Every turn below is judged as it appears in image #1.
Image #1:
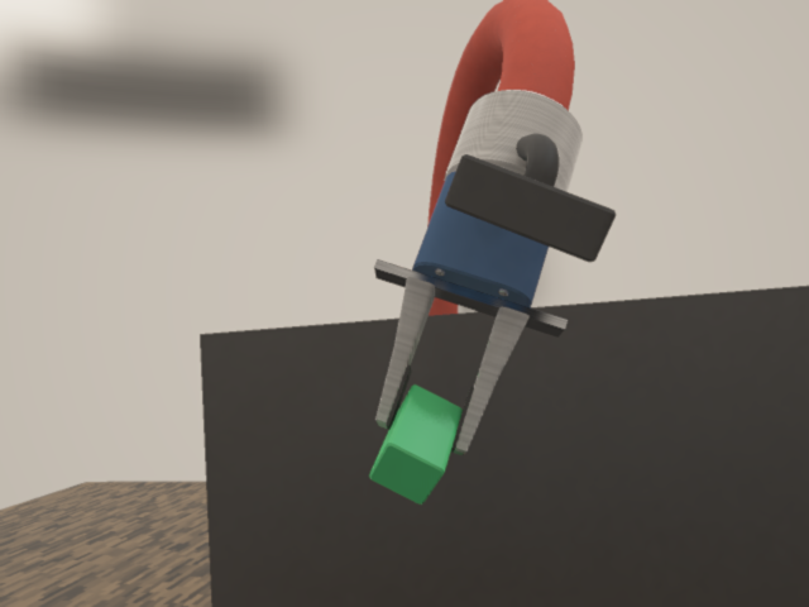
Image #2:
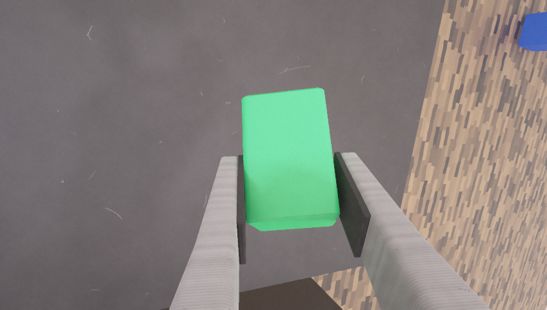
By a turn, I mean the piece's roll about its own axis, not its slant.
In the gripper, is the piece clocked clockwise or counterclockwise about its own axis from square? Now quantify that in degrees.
10° clockwise

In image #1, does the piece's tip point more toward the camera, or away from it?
toward
